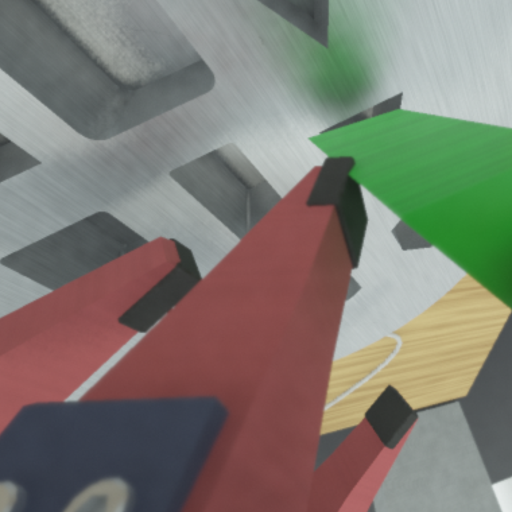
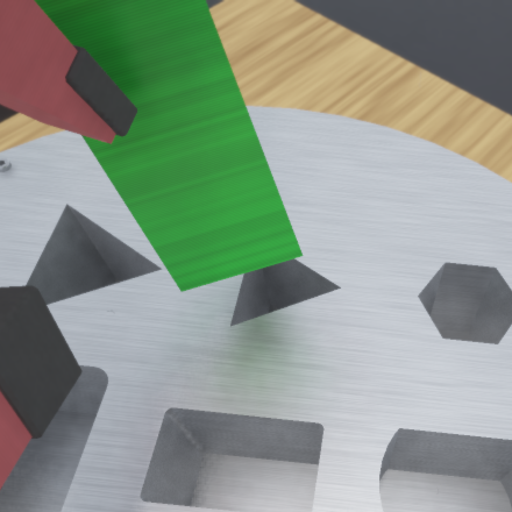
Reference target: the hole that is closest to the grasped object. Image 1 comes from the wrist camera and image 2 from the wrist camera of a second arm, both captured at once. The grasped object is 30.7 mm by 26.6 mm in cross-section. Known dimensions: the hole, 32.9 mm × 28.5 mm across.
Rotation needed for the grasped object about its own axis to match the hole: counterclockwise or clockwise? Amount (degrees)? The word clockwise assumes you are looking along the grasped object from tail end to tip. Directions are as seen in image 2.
counterclockwise, 12.3°

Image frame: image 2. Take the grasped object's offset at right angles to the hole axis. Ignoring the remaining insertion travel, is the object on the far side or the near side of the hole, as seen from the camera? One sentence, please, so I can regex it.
It is on the near side.

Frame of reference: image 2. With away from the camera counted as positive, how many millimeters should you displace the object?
2.0 mm

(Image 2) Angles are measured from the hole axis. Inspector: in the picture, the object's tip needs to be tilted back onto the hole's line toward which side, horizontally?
Left

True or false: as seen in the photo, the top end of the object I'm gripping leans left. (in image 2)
True

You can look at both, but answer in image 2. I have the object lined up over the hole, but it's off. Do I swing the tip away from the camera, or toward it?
Away from the camera.

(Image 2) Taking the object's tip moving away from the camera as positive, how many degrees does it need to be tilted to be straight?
17.9°
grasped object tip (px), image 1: (364, 149)
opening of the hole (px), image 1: (372, 133)
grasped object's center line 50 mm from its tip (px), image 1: (428, 185)
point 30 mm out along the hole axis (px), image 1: (394, 177)
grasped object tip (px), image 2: (241, 253)
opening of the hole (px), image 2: (275, 281)
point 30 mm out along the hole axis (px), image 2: (260, 205)
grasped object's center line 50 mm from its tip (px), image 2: (135, 34)
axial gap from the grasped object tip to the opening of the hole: 17.2 mm
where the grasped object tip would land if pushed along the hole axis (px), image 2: (252, 291)
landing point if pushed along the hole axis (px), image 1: (354, 126)

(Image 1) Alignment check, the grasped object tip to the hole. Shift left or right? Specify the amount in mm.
right, 4.9 mm

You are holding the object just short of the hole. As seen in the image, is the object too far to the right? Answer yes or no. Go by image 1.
No

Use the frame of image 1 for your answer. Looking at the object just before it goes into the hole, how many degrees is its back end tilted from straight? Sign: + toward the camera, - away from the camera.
+17.0°

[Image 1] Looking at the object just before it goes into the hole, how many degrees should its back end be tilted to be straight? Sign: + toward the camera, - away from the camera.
-17.0°
